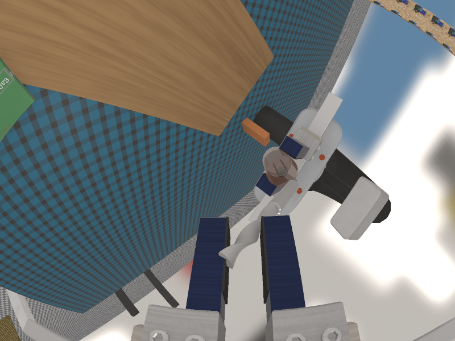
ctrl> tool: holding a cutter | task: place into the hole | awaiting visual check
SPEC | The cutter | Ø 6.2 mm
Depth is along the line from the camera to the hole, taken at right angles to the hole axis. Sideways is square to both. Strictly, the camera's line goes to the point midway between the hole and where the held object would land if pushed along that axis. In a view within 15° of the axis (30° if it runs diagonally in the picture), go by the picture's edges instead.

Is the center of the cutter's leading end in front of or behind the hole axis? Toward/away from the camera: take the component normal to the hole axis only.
Behind
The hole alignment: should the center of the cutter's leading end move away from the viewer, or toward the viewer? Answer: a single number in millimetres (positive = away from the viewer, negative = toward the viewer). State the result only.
-2.8
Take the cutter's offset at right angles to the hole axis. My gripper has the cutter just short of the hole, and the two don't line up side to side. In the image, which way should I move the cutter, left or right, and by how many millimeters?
Left, 2.0 mm
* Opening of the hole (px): (282, 172)
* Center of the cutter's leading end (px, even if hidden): (293, 185)
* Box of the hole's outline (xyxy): [276, 166, 287, 177]
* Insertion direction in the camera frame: [0.06, -0.34, 0.94]
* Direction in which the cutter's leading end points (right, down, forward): [0.55, -0.29, 0.78]
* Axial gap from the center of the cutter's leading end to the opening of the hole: 15.3 mm
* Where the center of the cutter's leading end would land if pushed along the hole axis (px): (287, 174)
